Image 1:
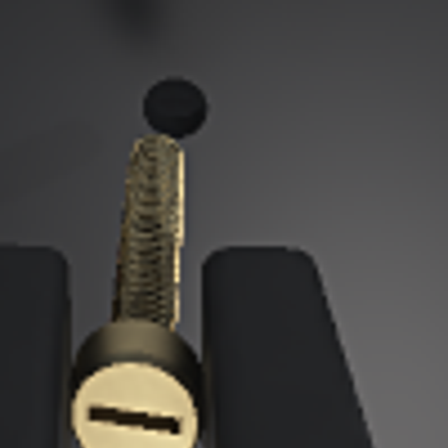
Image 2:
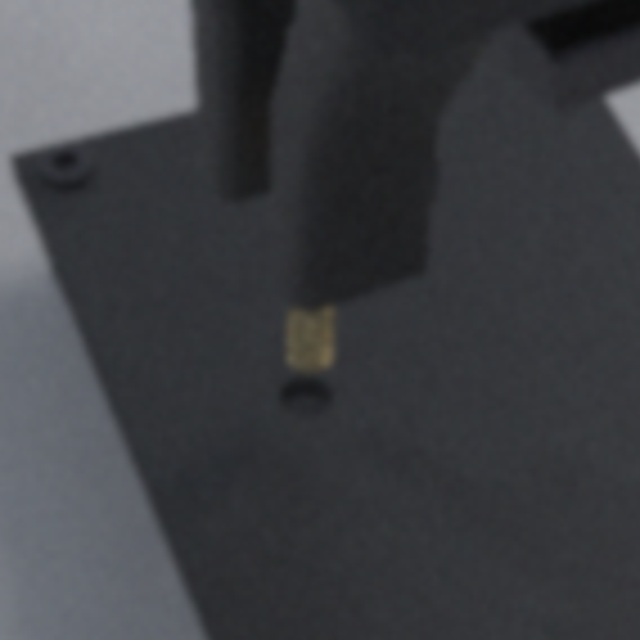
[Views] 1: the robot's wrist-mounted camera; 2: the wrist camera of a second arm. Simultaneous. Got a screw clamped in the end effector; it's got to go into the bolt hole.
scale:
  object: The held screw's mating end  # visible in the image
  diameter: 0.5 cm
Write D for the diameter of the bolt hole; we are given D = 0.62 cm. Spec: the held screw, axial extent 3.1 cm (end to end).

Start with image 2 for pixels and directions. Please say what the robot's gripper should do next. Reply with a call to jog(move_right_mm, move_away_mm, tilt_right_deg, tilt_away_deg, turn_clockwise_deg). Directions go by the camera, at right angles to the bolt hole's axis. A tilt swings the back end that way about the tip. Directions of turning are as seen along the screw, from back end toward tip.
jog(-0.2, 1.7, -1, 2, 0)
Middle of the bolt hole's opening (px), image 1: (175, 108)
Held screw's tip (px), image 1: (157, 157)
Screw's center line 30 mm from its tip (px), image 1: (135, 405)
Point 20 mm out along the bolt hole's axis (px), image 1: (175, 239)
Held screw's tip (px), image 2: (309, 356)
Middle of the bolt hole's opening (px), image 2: (306, 396)
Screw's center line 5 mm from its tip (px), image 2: (311, 328)
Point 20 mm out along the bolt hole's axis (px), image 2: (310, 281)
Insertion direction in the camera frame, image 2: [-0.03, 0.73, 0.68]
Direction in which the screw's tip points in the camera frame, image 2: [-0.04, 0.71, 0.71]
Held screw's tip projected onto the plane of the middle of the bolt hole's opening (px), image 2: (307, 408)
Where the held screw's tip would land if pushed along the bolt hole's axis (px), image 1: (158, 102)
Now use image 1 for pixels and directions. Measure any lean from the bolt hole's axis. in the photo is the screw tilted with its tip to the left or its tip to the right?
right
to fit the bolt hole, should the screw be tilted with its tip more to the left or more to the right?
left
